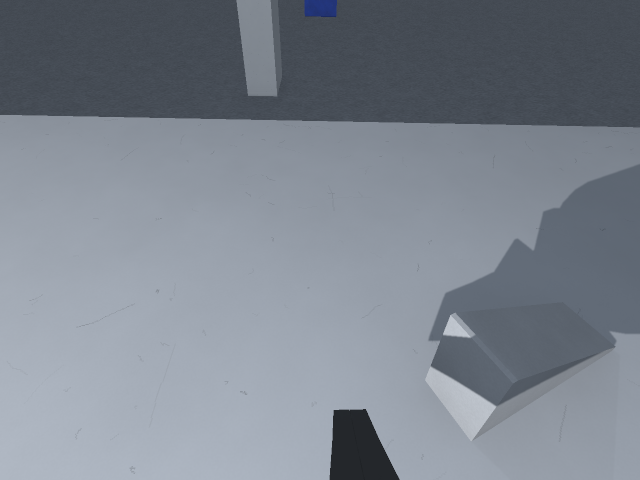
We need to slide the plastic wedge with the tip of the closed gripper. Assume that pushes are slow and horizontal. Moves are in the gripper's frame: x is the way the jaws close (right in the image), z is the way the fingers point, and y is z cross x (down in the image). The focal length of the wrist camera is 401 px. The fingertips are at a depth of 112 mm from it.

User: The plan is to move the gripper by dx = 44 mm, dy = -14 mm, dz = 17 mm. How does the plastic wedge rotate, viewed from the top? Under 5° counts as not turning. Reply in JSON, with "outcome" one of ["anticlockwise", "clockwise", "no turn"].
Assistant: {"outcome": "no turn"}

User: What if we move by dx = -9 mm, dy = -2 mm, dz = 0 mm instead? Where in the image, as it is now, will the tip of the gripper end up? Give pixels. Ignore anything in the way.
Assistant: (318, 422)

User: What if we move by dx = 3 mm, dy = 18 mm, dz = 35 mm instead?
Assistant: (348, 420)

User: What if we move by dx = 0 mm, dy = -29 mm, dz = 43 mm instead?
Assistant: (338, 292)

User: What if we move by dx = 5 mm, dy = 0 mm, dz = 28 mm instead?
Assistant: (356, 383)

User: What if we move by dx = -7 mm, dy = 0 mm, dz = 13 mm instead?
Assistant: (324, 405)
